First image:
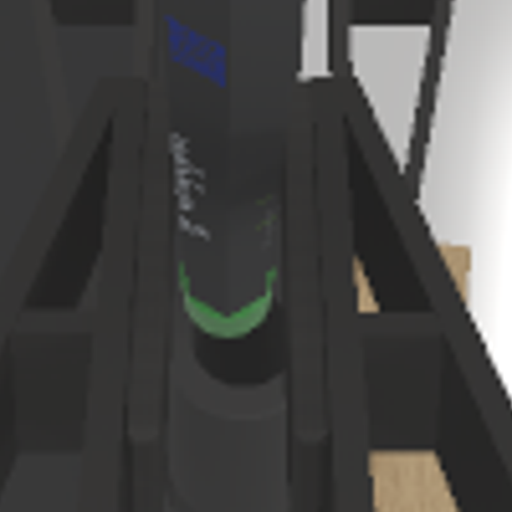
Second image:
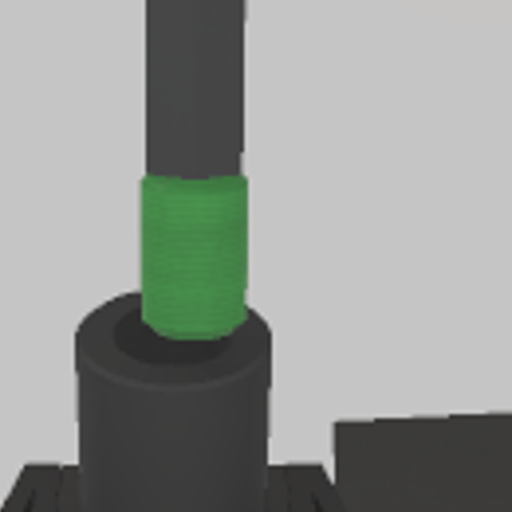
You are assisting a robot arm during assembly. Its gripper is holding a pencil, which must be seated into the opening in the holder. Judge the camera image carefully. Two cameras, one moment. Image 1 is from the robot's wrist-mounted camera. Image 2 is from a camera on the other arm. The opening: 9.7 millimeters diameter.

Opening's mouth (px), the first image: (243, 337)
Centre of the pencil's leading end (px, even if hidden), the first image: (227, 295)
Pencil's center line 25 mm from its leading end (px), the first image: (227, 245)
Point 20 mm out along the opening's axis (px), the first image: (245, 253)
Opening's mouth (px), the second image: (173, 333)
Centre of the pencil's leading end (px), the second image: (193, 327)
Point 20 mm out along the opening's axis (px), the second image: (173, 98)
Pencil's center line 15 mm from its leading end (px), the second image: (194, 134)
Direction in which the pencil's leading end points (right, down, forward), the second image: [0.00, 0.94, 0.35]
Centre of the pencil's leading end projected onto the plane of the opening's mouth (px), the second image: (193, 355)
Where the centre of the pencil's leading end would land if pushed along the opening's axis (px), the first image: (227, 305)
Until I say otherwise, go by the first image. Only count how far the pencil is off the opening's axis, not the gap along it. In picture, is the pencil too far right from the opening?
No
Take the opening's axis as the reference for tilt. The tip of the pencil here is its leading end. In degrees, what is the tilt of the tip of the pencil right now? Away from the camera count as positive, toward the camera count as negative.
+12.4°
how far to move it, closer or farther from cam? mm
closer, 3.2 mm
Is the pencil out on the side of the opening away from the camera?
Yes
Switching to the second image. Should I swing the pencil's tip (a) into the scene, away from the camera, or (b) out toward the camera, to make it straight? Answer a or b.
a
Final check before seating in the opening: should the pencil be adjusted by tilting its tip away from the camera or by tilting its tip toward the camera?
It should be adjusted by tilting its tip 12.4° away from the camera.
